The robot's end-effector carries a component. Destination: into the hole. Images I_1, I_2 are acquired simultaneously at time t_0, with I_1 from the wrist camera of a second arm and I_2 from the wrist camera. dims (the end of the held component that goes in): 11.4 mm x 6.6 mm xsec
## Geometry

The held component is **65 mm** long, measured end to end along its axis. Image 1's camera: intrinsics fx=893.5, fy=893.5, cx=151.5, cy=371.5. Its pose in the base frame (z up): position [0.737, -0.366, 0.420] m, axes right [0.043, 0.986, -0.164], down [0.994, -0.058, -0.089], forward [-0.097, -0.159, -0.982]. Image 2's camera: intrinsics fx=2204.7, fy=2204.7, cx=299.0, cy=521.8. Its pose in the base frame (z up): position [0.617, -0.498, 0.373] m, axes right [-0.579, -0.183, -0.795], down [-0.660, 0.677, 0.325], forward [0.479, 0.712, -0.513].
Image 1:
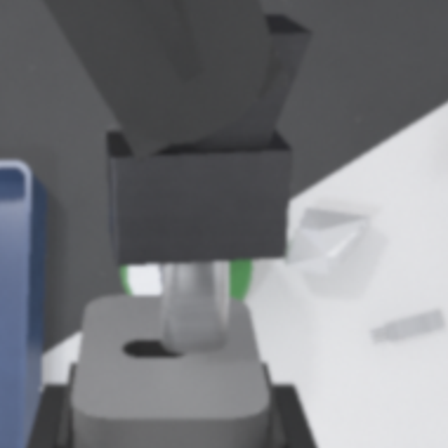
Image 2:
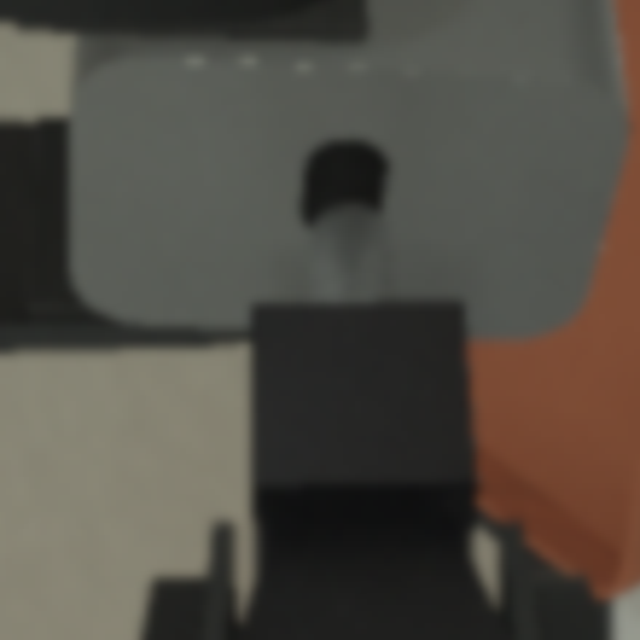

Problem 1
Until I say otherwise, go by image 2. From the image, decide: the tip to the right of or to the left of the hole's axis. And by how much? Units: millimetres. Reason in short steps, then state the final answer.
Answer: Tip at [350, 250], hole at [343, 190]
Gap along the axis ≈ 0.3 mm
Pushed straight in, it lands at [350, 248]
Its miss has a component of 5.1 px to the right
Scale that way ≈ 12.1 px/mm
Offset = 5.1 / 12.1 = 0.4 mm
=> right, 0.4 mm
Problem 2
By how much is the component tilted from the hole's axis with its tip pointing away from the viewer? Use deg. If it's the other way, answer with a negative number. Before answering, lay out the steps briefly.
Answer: Tip at [350, 250]
30 mm back along its center line: [360, 537]
If it were straight, that would be at [357, 541]
The difference has a component of 4.3 px toward the viewer
At about 7.67 px/mm, that's 4.3 / 7.67 = 0.6 mm
Its rear end leans asin(0.6 / 30) = 1° that way, so its tip points away from the viewer
=> 1
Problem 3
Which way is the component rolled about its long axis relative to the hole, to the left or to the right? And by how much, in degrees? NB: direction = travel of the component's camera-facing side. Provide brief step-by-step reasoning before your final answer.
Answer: Across its tip, its midline runs from [313, 250] to [387, 249]
Matched to the hole, that would run from [313, 248] to [387, 251]
So it's rolled about 5° to the left
=> left, 5 degrees
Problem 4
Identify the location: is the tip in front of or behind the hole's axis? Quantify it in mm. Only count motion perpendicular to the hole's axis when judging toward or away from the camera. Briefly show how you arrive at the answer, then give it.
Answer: Image 2: tip at [350, 250], hole at [343, 190]
Image 1: tip at [194, 344], hole at [155, 348]
Let g be the gap along the axis, d the offset away from image 2's camera, and s the offset to the right in image 2
s ≈ 0.4 mm
In image 2 it looks 5.0 mm out along the axis: 0.71 g + 0.7 d = 5.0
In image 1 it looks 6.8 mm across the axis (right is positive): 0.99 d - 0.11 s = 6.8
Solving: g = 0.2 mm, d = 6.9 mm
=> behind, 6.9 mm
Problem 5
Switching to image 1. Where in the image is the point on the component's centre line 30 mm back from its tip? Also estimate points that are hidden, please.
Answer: [195, 174]
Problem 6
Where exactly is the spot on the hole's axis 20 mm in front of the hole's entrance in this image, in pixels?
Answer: [155, 239]
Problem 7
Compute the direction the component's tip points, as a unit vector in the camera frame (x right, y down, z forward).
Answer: [0.02, 0.87, 0.49]
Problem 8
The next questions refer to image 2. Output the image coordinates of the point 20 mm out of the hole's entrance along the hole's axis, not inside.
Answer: [348, 379]
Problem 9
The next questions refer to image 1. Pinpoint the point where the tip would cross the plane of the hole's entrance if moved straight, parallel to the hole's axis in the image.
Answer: [194, 345]
